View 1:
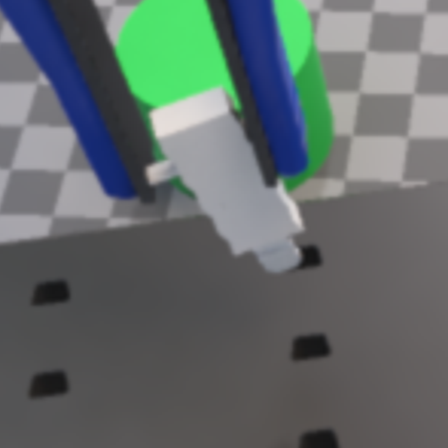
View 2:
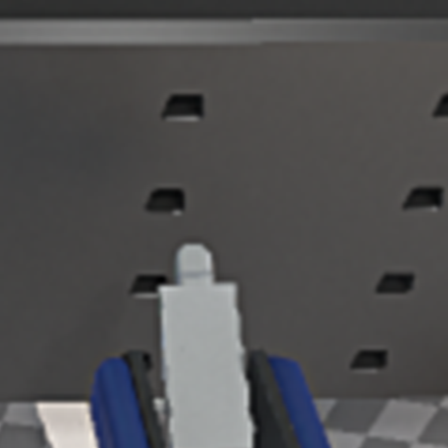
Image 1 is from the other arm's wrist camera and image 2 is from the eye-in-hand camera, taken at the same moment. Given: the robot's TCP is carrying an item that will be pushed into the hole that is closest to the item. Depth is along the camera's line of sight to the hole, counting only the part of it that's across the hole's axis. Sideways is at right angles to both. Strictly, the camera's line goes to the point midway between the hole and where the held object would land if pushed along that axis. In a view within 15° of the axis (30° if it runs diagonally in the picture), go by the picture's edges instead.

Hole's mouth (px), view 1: (310, 346)
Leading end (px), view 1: (286, 263)
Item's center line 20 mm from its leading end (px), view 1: (227, 171)
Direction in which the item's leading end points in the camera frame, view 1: [0.15, 0.40, 0.91]
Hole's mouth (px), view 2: (166, 201)
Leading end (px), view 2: (192, 248)
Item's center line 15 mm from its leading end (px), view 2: (201, 343)
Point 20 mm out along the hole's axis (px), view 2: (201, 307)
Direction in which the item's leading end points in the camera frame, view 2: [0.10, -0.70, 0.71]
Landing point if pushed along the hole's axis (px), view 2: (168, 179)
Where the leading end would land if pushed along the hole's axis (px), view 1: (306, 324)

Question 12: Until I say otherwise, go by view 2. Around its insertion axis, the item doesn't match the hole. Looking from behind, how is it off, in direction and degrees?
Counter-clockwise by 9°

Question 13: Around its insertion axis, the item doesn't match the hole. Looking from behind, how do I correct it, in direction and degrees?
Clockwise by 9°

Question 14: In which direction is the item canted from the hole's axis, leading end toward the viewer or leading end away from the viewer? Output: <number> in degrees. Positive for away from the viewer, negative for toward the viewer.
-1

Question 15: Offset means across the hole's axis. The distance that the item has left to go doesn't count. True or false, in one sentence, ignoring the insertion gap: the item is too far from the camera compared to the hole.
False, it is not too far from the camera.
